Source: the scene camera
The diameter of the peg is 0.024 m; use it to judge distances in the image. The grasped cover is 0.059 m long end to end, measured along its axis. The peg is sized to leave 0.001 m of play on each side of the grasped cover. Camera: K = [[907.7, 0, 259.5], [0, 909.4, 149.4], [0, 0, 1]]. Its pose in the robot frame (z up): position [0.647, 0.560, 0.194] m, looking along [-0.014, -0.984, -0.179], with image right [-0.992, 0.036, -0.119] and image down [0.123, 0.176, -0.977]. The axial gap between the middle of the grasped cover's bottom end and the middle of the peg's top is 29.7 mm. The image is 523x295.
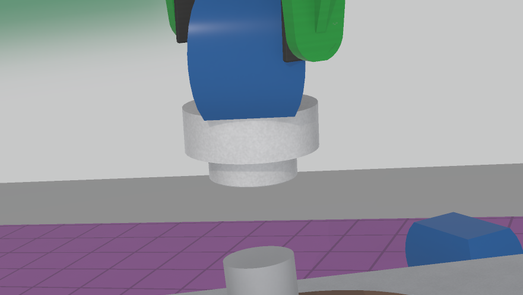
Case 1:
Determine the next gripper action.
Tilt the grasped cover's top 4 degrees left and 3 degrees away from the camera, pivoting on its lower end. Move the grasped cover 2 mm left and 9 mm away from the camera. Then guide it straight on.
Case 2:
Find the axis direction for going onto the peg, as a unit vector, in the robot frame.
[0.00, 0.00, -1.00]
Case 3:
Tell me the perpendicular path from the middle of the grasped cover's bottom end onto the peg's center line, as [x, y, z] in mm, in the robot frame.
[1.7, -8.6, 0.0]
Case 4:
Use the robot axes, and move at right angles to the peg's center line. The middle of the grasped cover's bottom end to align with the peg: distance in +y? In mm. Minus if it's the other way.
-9
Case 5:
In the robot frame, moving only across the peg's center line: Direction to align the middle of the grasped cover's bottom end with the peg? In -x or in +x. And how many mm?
+x, 2 mm
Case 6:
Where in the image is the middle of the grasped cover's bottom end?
(253,175)
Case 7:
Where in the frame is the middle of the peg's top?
(258,256)
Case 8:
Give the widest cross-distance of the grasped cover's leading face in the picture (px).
88 px
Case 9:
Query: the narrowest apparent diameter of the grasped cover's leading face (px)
23 px
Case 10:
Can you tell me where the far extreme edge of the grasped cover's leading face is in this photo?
(252,164)
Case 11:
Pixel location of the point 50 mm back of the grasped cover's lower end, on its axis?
(245,18)
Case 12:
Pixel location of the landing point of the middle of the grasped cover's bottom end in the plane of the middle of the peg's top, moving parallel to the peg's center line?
(264,264)
